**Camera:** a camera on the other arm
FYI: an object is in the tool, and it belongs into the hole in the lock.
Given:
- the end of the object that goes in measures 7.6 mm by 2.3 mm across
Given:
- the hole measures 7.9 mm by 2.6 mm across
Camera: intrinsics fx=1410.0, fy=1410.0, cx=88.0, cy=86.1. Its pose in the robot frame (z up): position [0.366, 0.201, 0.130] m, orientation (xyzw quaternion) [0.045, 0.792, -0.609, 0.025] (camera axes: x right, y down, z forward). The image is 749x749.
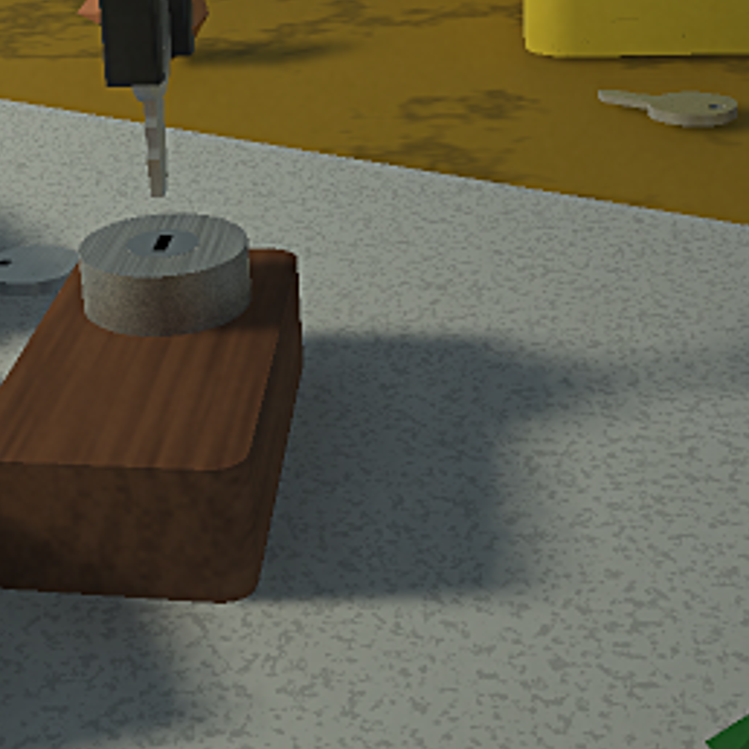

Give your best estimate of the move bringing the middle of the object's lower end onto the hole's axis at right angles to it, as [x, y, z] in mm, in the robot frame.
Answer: [0.0, -0.6, 0.0]
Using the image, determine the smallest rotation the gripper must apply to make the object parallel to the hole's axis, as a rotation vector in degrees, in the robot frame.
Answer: [-5, 2, 0]
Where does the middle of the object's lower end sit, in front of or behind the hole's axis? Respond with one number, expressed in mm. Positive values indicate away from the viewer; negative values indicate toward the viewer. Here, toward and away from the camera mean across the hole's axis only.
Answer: -0.6
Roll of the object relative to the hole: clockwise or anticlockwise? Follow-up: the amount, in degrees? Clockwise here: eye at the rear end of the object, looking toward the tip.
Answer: Can't tell exactly from this view: somewhere between 28° clockwise and 5° anticlockwise. A closer look or another angle would help.
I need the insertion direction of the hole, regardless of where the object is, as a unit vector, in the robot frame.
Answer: [0.00, 0.00, -1.00]
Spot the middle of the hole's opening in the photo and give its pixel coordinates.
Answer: x=162, y=243
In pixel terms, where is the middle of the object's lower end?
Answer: x=158, y=196
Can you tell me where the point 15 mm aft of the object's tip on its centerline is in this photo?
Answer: x=153, y=116
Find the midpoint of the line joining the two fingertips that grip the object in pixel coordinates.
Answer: x=152, y=68
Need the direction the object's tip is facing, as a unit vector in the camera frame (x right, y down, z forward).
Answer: [0.07, 0.98, 0.17]
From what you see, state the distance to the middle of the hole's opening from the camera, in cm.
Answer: 26.3 cm
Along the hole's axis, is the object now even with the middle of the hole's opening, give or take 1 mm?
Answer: no
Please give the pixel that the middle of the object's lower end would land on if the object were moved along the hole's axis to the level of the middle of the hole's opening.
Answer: x=162, y=244
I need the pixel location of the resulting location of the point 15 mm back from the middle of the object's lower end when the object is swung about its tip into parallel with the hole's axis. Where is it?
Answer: x=151, y=117
